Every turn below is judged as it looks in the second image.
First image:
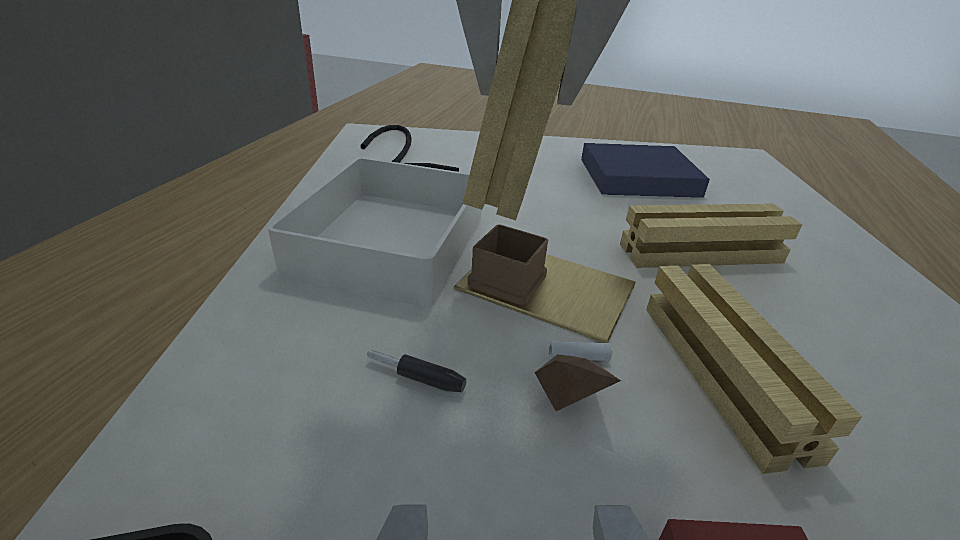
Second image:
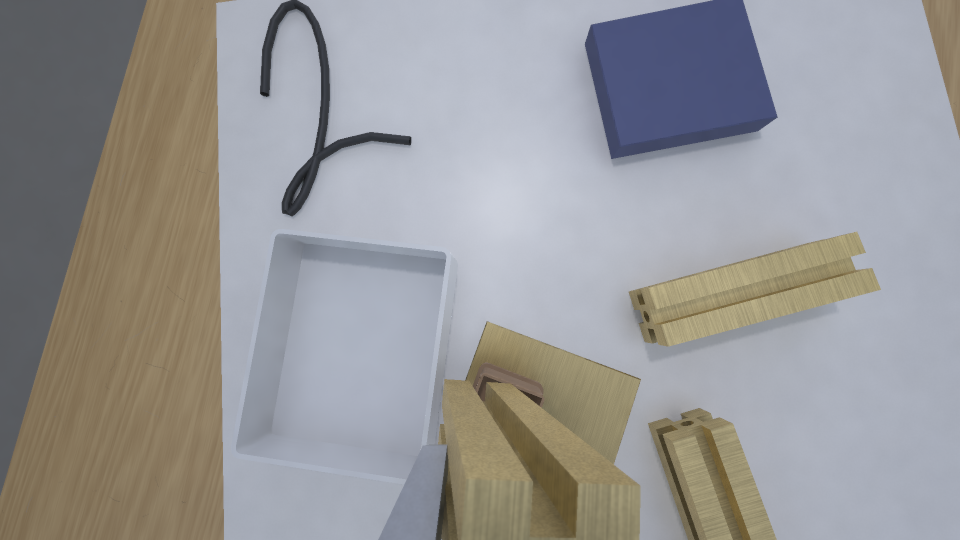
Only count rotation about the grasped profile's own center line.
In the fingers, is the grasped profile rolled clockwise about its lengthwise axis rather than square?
Yes
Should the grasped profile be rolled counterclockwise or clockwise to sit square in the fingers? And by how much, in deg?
5° counterclockwise
